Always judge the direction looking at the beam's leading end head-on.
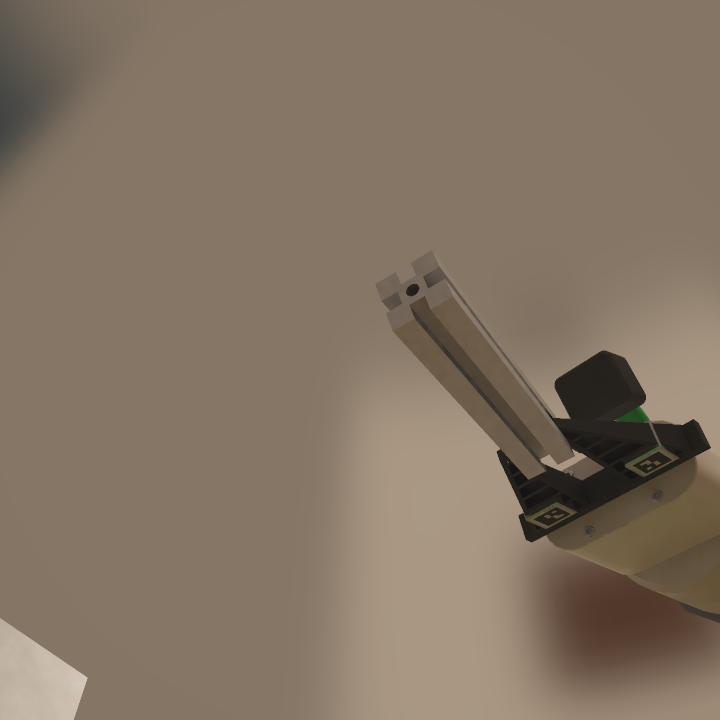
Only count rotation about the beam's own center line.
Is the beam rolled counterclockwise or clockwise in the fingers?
counterclockwise
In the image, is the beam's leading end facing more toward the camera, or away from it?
toward
